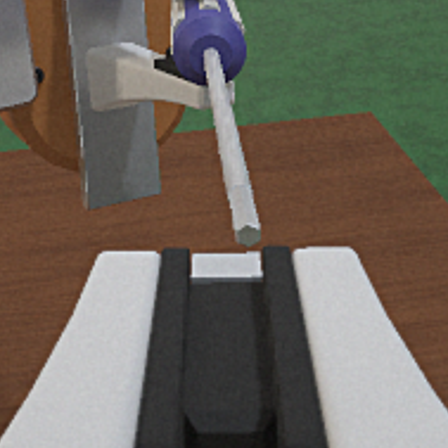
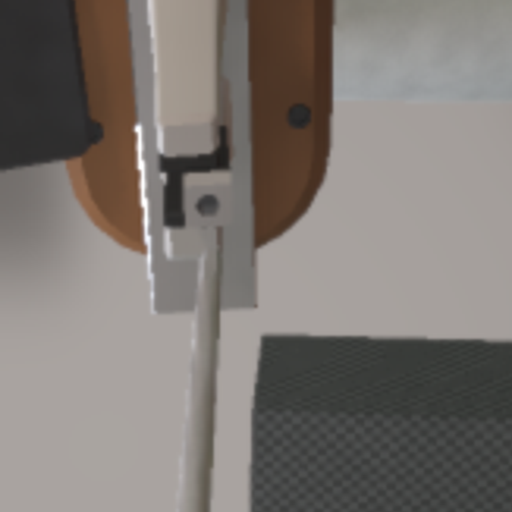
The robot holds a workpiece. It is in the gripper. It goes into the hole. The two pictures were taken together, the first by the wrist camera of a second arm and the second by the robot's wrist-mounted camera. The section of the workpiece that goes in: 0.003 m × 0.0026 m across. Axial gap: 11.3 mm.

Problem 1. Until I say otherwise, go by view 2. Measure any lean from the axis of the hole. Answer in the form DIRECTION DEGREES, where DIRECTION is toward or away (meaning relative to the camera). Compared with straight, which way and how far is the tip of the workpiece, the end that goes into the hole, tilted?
away 3

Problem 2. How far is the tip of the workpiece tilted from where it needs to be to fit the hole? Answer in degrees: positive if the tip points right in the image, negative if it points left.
+2°

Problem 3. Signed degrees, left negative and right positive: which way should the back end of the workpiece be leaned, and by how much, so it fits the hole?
+2°

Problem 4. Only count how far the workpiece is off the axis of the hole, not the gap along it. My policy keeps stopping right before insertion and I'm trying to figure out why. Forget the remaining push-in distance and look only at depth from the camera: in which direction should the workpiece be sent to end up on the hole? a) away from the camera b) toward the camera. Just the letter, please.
b
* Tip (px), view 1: (248, 235)
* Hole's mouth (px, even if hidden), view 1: (226, 286)
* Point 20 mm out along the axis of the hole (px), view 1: (224, 203)
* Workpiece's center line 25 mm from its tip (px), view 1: (230, 150)
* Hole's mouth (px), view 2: (208, 206)
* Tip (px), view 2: (211, 257)
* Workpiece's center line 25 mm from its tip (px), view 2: (205, 344)
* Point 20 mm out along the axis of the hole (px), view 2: (210, 271)
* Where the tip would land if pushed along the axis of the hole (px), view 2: (210, 222)
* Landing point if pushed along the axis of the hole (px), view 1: (252, 287)

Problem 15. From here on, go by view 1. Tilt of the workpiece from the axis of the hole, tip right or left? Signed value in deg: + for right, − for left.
3
